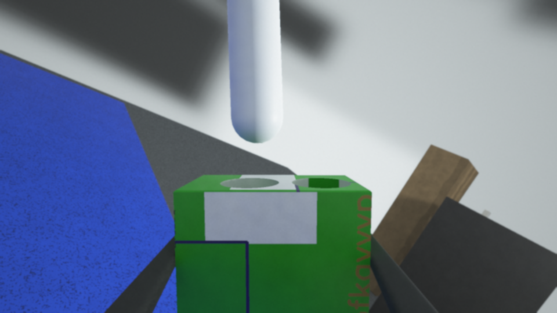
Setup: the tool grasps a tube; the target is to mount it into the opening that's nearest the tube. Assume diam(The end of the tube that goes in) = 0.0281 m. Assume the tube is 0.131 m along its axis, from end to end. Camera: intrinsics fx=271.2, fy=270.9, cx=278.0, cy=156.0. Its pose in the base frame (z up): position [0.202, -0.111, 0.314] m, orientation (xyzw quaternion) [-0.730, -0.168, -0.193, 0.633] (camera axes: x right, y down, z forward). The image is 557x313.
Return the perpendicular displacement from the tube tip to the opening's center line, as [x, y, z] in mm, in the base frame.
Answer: [-3.7, -3.9, -1.8]
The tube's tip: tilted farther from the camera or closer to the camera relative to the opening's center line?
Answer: Closer
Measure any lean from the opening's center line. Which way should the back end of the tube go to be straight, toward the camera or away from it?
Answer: Toward the camera, by 6°.
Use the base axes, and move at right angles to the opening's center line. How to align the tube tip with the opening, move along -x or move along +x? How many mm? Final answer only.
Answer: 4 mm -x
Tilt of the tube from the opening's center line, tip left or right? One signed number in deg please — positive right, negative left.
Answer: +1
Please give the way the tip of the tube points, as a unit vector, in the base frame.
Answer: [0.52, -0.16, -0.84]
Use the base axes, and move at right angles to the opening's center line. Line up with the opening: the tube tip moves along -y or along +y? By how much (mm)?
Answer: Can't tell exactly from this view: somewhere between 10 mm -y and 2 mm +y. A closer look or another angle would help.
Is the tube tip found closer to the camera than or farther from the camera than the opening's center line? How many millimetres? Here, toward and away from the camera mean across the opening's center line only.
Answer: Hard to tell from this view: somewhere between 8 mm closer and 5 mm farther. A closer look or another angle would help.
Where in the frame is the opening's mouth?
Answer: (249, 182)
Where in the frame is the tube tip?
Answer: (257, 142)
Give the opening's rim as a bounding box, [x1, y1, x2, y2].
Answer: [220, 177, 278, 188]
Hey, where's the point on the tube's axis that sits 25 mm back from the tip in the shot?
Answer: (256, 97)
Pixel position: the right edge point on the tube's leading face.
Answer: (263, 142)
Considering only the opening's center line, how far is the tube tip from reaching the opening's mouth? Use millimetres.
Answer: 21 mm
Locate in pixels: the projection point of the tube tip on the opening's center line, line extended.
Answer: (249, 143)
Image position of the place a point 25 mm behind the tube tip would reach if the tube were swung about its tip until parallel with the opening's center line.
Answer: (257, 96)
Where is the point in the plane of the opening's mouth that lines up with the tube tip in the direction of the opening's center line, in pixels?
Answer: (258, 181)
